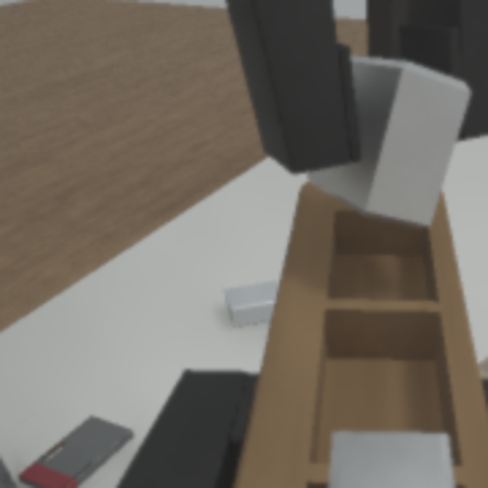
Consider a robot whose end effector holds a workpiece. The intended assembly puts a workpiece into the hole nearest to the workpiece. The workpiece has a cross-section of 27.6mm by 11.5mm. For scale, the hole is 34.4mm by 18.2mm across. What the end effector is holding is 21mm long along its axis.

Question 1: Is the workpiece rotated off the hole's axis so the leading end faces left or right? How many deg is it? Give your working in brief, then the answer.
Leading end at [362, 205]
20 mm back along its center line: [395, 76]
If it were straight, that would be at [364, 75]
The difference has a component of 31.7 px right
At about 6.52 px/mm, that's 31.7 / 6.52 = 4.9 mm
Its tail end leans asin(4.9 / 20) = 14° that way, so its leading end points left
=> 14° left

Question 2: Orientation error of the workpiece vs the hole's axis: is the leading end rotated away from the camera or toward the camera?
toward

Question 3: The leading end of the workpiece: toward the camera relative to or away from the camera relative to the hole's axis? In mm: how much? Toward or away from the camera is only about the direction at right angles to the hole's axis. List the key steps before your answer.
Leading end at [362, 205], hole at [381, 250]
Gap along the axis ≈ 8.9 mm
Pushed straight in, it lands at [361, 253]
Its miss has a component of 3.4 px toward the camera
Scale that way ≈ 2.59 px/mm
Offset = 3.4 / 2.59 = 1.3 mm
=> 1.3 mm toward

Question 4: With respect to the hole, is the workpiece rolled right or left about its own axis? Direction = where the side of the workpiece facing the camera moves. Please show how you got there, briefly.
Across its leading end, its midline runs from [337, 199] to [386, 211]
Matched to the hole, that would run from [335, 197] to [389, 213]
So it's rolled about 22° right
=> right

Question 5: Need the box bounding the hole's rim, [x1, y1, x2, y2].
[326, 210, 439, 301]
